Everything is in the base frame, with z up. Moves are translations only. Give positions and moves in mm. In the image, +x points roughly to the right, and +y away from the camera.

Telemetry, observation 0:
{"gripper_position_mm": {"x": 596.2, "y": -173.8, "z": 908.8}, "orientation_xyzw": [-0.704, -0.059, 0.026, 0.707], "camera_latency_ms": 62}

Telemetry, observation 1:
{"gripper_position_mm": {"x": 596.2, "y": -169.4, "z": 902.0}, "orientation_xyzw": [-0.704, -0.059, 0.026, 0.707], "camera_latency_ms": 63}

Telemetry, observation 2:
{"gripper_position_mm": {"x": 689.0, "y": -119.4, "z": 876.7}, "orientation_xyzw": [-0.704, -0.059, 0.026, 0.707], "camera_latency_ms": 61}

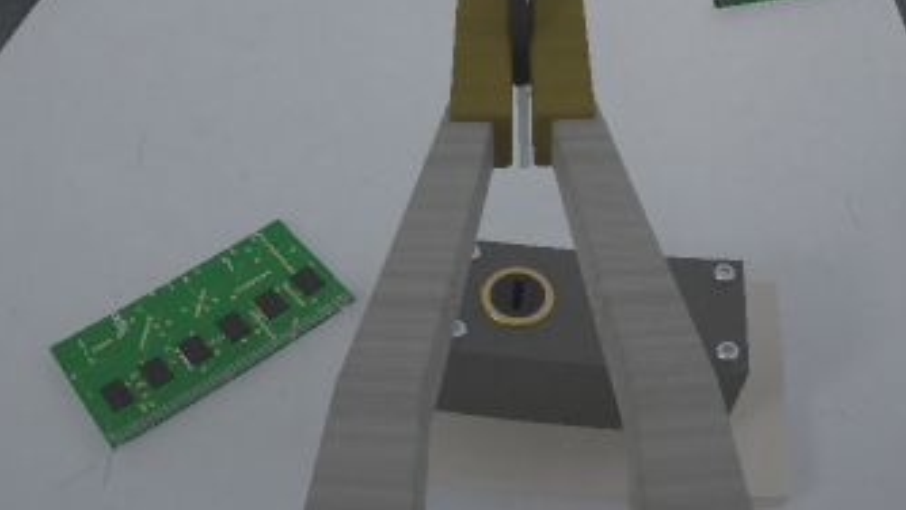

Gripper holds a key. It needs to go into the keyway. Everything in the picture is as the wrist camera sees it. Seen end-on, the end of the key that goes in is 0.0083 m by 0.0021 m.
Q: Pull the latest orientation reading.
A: [-0.704, -0.059, 0.026, 0.707]
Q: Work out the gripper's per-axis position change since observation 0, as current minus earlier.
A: {"x": 92.8, "y": 54.4, "z": -32.1}
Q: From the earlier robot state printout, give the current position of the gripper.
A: {"x": 689.0, "y": -119.4, "z": 876.7}
